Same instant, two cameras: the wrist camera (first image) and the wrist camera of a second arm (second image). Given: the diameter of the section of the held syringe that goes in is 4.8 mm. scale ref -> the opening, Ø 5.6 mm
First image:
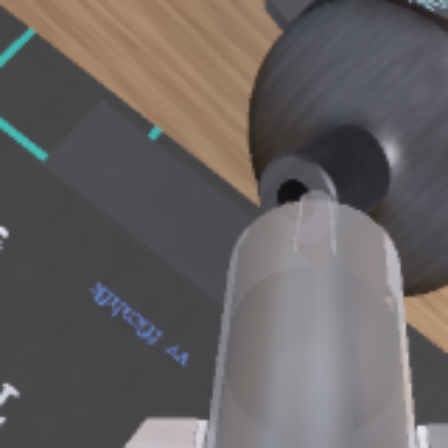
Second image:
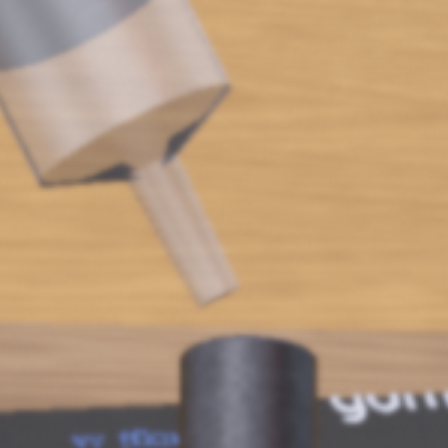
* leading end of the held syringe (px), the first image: (316, 204)
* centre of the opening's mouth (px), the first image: (295, 201)
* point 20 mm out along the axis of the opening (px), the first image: (196, 259)
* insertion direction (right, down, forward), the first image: [0.55, -0.46, 0.70]
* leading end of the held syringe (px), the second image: (218, 297)
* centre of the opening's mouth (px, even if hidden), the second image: (248, 356)
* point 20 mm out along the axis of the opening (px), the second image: (251, 144)
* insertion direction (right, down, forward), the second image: [-0.01, 0.95, -0.33]
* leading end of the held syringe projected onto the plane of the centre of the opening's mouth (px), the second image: (218, 337)
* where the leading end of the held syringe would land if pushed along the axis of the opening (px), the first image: (331, 195)

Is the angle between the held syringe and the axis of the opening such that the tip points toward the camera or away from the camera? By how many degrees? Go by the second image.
17° away

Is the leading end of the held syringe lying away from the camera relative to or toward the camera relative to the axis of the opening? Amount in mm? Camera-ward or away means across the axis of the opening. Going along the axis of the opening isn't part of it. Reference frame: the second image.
4.8 mm toward

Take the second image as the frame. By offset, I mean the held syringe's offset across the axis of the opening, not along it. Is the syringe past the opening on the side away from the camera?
No

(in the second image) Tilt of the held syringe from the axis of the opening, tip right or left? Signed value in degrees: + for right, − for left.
28

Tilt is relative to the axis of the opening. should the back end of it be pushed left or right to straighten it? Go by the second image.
right

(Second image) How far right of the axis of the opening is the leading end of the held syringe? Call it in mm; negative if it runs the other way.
-2.6

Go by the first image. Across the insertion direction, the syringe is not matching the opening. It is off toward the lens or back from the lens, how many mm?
Toward the lens, 5.3 mm.

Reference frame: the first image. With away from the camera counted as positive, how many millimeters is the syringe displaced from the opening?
-5.3 mm

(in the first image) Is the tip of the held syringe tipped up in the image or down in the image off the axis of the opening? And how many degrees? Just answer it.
24° up

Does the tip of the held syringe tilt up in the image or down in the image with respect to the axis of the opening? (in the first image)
up
